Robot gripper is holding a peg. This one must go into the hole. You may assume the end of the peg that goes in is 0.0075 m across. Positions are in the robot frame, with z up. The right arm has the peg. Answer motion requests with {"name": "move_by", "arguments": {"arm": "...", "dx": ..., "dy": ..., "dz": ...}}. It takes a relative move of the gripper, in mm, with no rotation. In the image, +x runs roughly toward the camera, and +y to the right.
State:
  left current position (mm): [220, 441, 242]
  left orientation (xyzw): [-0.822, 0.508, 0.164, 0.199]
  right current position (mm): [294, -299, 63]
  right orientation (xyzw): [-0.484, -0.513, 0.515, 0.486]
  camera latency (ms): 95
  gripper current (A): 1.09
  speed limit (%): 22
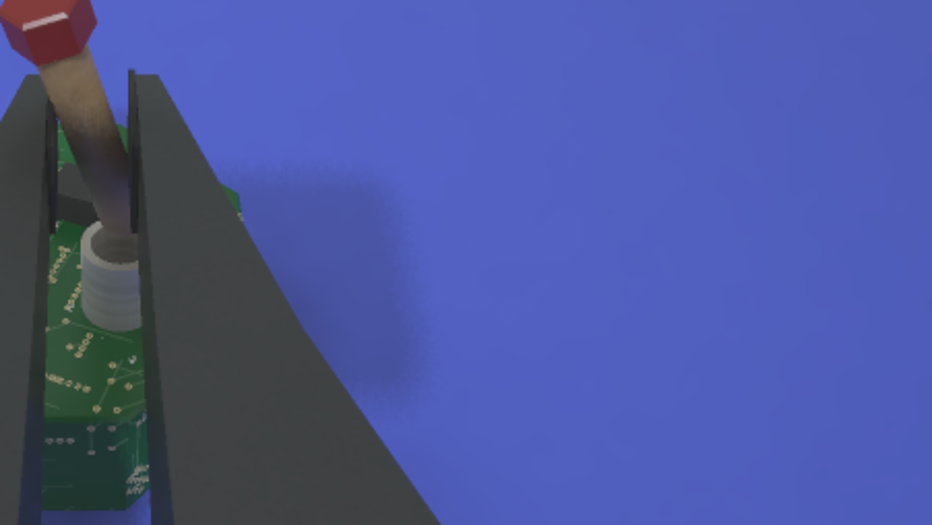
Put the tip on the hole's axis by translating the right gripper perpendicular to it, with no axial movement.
{"name": "move_by", "arguments": {"arm": "right", "dx": 0, "dy": -1, "dz": 0}}
